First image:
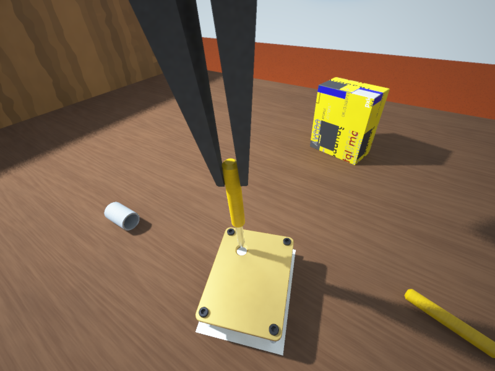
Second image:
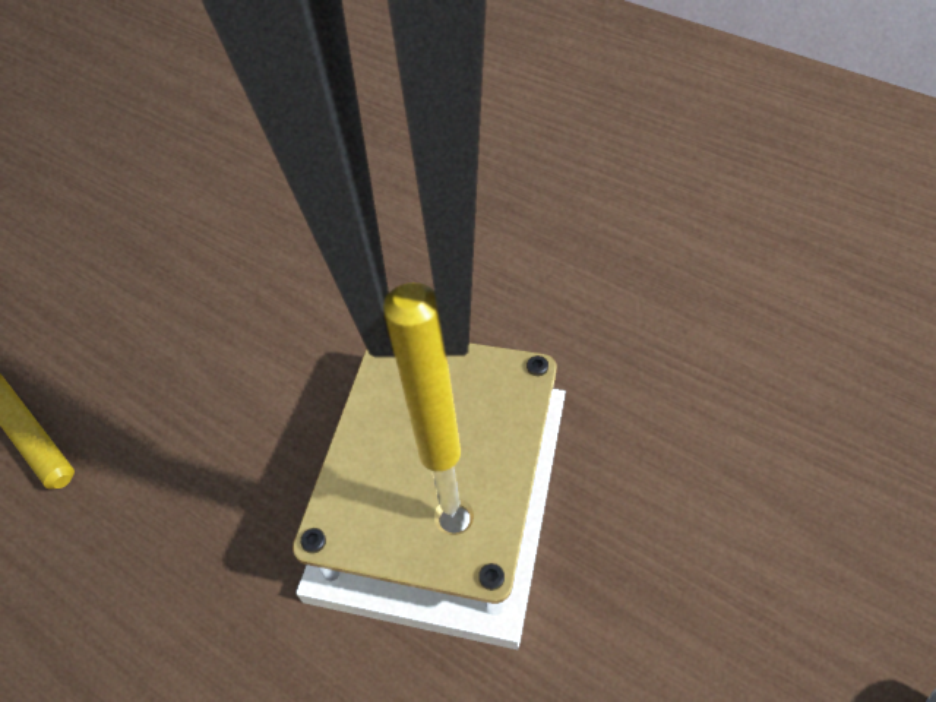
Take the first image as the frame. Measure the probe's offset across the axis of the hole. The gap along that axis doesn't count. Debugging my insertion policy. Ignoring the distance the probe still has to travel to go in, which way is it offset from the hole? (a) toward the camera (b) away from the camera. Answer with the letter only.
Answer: b
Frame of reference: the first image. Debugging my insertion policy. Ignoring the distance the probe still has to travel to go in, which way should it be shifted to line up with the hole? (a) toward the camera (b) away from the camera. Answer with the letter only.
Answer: a
